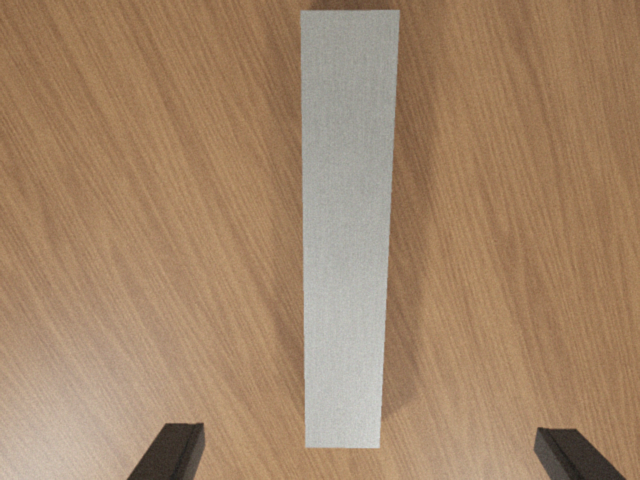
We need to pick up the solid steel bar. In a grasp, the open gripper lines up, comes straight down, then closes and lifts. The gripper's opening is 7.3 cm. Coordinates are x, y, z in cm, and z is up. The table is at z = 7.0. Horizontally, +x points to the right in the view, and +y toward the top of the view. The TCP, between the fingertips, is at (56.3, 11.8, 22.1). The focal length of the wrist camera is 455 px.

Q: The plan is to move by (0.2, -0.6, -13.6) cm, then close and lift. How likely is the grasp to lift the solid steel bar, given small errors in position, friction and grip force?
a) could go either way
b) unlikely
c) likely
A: a

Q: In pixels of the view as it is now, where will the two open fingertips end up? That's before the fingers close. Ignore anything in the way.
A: (278, 258) and (421, 259)

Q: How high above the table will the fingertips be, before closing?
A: 1.5 cm
